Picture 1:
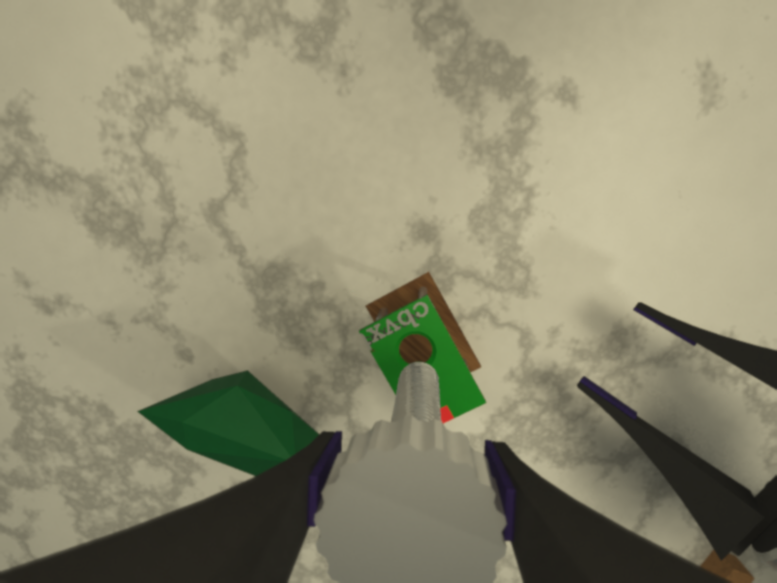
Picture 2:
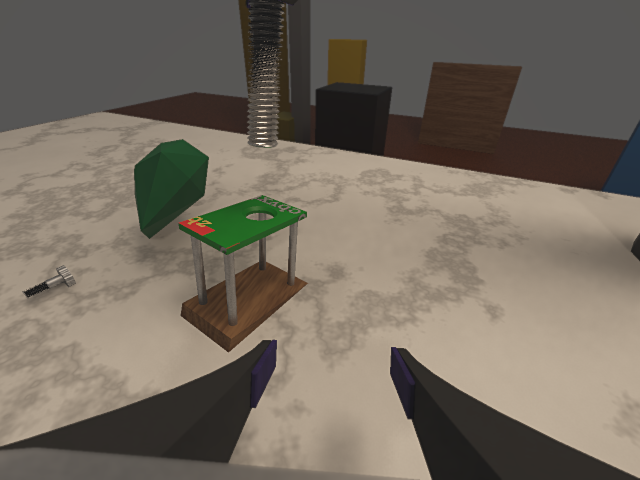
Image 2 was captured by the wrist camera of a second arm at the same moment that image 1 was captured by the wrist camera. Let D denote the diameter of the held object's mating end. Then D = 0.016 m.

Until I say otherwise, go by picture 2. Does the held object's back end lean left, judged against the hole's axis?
no
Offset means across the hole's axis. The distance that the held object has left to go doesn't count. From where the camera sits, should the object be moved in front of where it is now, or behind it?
behind
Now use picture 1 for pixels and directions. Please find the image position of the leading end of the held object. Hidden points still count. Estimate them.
[418, 380]
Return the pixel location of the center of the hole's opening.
[415, 351]
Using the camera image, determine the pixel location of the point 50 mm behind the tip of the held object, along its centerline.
[415, 440]
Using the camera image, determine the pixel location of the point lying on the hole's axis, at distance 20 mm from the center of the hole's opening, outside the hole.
[414, 365]
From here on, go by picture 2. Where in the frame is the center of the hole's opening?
[259, 212]
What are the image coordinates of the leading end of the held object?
[262, 144]
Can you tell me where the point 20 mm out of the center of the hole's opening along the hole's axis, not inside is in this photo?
[259, 179]
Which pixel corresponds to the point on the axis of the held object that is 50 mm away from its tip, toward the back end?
[265, 30]
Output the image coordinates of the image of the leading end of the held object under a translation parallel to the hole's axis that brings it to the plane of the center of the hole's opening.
[262, 214]
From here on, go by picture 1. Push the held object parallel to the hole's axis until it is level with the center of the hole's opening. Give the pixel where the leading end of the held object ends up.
[420, 349]
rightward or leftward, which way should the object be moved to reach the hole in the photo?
leftward
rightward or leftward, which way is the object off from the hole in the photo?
rightward
